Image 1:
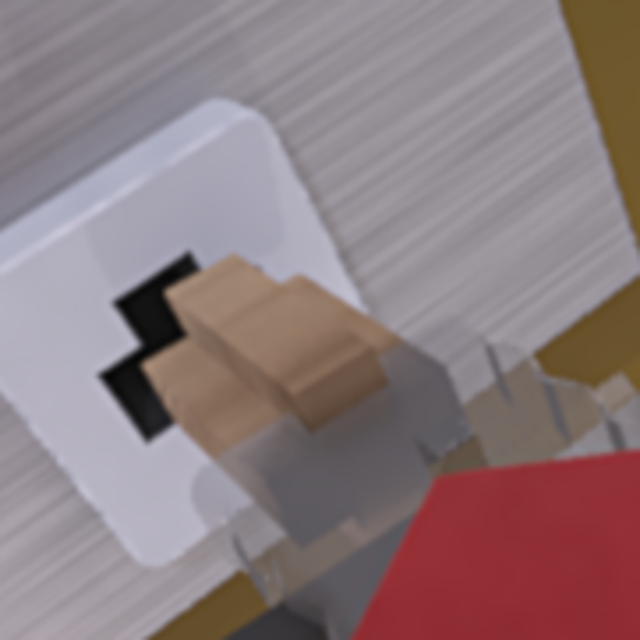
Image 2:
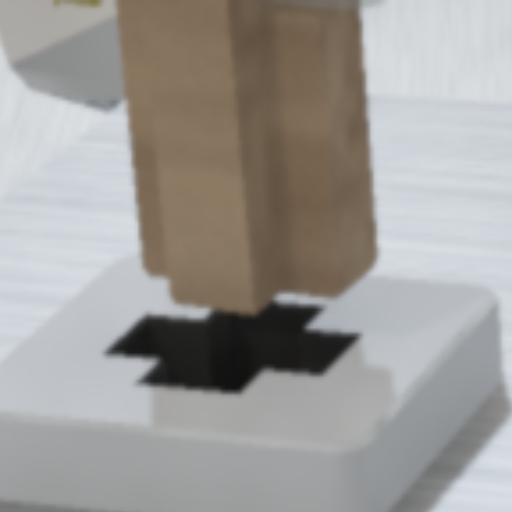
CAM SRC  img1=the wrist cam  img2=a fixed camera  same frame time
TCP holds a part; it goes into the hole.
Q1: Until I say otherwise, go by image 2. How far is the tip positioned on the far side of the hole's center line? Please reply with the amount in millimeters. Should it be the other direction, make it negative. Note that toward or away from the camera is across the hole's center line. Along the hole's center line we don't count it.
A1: 0.3
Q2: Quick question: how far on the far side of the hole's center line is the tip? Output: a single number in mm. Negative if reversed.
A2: 0.3
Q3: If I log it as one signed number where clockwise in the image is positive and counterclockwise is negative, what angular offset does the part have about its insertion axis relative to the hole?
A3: 4.1°
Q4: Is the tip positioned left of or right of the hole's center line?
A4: Right
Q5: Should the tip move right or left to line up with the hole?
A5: Left
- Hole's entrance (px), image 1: [202, 355]
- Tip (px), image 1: [237, 348]
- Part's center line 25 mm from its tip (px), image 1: [391, 471]
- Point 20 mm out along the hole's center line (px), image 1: [310, 447]
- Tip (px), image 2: [261, 272]
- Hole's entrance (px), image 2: [232, 344]
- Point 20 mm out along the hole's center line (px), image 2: [206, 46]
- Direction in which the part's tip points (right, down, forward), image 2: [0.01, 0.87, 0.49]
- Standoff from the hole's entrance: 4.7 mm
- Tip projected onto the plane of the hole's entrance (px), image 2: [267, 340]
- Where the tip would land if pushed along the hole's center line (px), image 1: [214, 330]
